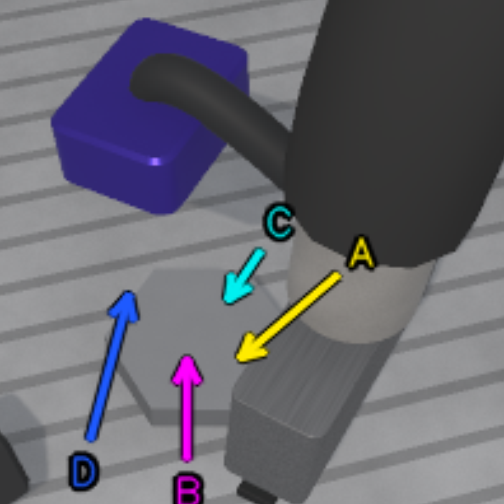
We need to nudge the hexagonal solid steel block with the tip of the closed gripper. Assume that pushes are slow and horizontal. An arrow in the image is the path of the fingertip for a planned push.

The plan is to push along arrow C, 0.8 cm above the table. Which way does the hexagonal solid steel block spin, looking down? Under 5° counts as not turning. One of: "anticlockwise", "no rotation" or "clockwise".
no rotation
